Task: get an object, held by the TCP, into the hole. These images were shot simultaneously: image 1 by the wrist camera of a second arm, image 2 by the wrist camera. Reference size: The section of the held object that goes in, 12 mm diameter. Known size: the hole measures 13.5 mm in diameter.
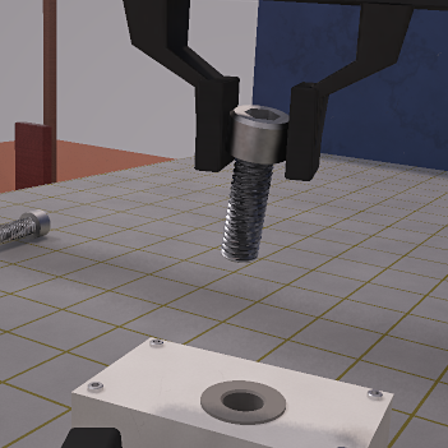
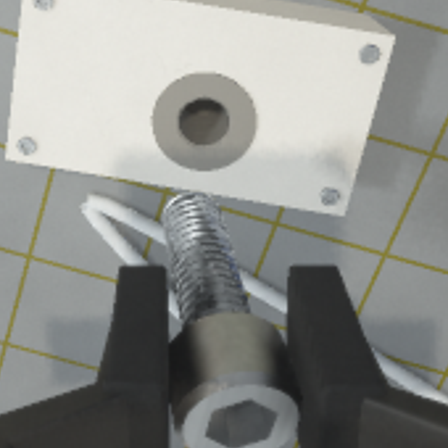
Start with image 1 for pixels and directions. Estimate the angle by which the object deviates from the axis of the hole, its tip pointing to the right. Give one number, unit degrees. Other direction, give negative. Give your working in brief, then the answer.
Tip at x=238, y=254
30 mm back along its center line: x=253, y=165
If it were straight, that would be at x=245, y=159
The difference has a component of 9.3 px to the right
At about 3.36 px/mm, that's 9.3 / 3.36 = 2.8 mm
Its tail end leans asin(2.8 / 30) = 5° that way, so its tip points to the left
Answer: -5
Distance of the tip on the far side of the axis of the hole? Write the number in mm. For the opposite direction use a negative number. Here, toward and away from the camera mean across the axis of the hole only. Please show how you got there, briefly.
Image 1: tip at x=238, y=254, hole at x=243, y=399
Image 2: tip at x=191, y=213, hole at x=204, y=123
Let g be the gap along the axis, d the offset away from image 1's camera, and s the offset to the right in image 1
s ≈ -4.5 mm
In image 1 it looks 43.8 mm out along the axis: 0.89 g + 0.46 d = 43.8
In image 2 it looks 17.5 mm out along the axis: 0.37 g - 0.93 d - 0.08 s = 17.5
Solving: g = 48.7 mm, d = 1.0 mm
Answer: 1.0
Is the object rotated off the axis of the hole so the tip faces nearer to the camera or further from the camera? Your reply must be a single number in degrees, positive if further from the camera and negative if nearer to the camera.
11
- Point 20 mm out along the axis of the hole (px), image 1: x=247, y=343
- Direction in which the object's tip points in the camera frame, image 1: [-0.15, 0.89, 0.43]
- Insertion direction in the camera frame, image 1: [-0.06, 0.97, 0.25]
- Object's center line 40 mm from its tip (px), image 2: x=232, y=387
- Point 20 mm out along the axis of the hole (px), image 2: x=207, y=154
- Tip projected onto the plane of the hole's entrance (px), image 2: x=187, y=123
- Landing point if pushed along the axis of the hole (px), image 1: x=229, y=397
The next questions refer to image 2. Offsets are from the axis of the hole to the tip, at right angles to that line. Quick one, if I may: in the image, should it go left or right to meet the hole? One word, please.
right
